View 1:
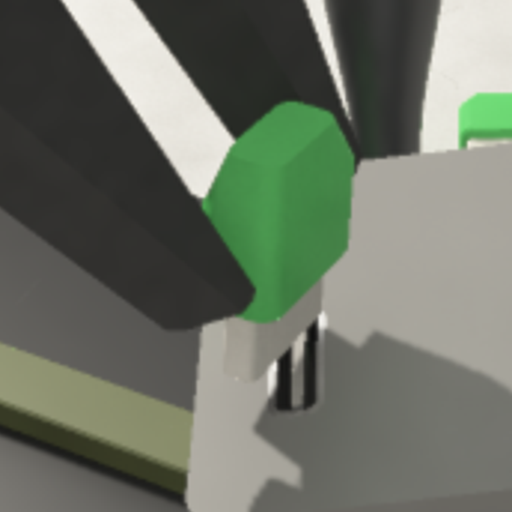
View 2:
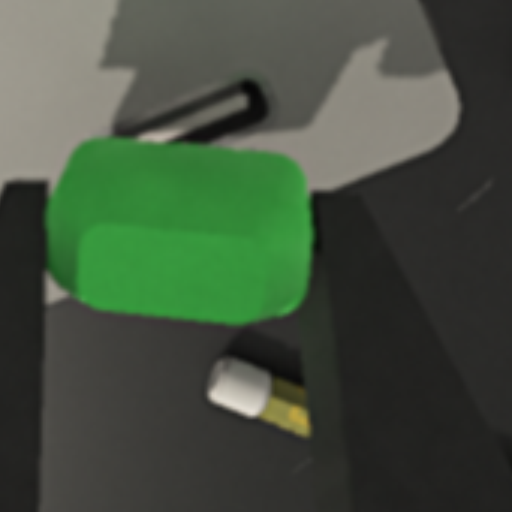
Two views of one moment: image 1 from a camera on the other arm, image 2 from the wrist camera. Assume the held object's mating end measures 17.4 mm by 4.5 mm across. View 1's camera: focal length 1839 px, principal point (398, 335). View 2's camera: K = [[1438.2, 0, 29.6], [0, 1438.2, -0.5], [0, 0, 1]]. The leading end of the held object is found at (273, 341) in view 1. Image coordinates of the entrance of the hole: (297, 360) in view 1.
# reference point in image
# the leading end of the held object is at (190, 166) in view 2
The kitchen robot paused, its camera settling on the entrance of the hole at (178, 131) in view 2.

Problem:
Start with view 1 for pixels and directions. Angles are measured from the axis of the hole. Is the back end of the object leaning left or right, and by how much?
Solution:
Right, 12.3°
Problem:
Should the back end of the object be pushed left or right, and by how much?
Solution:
Left, 12.3°
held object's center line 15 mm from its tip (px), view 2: (180, 218)
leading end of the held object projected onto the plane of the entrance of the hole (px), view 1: (278, 362)
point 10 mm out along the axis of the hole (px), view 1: (282, 294)
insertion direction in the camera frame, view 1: [0.13, 0.76, 0.63]
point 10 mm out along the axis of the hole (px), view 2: (187, 179)
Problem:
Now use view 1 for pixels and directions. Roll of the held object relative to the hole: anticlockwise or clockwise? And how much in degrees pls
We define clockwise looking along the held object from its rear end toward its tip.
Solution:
clockwise, 27.2°
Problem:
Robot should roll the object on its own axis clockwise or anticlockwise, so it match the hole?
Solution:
anticlockwise
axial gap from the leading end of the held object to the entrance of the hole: 3.2 mm
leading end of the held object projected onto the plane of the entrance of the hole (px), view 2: (187, 151)
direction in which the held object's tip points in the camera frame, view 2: [0.16, -0.18, 0.97]
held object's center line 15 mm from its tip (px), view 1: (278, 233)
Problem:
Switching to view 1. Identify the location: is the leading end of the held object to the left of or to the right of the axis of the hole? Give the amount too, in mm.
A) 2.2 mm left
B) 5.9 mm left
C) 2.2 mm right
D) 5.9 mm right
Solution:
A
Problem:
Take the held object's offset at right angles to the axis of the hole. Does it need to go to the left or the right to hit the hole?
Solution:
right
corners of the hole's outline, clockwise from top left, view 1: (278, 315), (318, 311), (316, 409), (274, 413)
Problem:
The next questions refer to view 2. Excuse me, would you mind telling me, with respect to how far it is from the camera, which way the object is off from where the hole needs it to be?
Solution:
Too far from the camera
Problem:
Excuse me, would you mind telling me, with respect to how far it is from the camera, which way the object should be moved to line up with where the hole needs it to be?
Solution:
Nearer the camera
